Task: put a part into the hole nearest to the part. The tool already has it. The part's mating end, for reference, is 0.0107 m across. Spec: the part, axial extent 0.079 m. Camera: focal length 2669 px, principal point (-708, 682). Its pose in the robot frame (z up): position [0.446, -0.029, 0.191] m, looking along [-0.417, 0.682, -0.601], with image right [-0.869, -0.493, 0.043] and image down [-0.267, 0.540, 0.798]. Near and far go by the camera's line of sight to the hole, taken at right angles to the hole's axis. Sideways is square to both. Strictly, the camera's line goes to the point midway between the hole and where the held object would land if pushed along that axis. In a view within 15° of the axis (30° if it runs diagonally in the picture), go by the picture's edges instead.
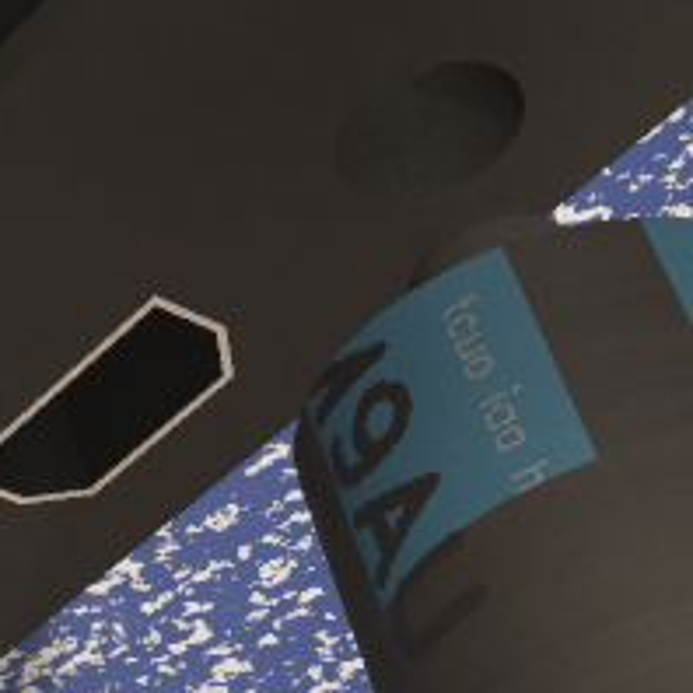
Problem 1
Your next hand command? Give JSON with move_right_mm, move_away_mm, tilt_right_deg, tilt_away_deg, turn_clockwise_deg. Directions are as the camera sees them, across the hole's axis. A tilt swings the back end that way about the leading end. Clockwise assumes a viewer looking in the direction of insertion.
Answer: {"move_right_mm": 0.0, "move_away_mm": 0.0, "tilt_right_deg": 0, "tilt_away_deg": 0, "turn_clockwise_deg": 0}
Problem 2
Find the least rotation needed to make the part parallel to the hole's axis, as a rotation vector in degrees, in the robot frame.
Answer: [0, 0, 0]
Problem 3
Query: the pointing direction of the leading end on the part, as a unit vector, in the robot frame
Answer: [0.00, 0.00, -1.00]
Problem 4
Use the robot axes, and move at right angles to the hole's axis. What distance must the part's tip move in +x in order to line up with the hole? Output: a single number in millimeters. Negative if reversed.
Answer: 0.0
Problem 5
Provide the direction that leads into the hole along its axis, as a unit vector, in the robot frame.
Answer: [0.00, 0.00, -1.00]
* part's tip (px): (490, 274)
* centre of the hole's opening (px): (428, 133)
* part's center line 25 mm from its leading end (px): (627, 582)
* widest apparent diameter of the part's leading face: 178 px
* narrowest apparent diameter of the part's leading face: 102 px
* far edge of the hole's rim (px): (452, 188)
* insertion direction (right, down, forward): [-0.04, -0.80, 0.60]
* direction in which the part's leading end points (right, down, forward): [-0.04, -0.80, 0.60]
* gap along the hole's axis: 13.1 mm
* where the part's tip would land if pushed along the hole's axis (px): (428, 133)
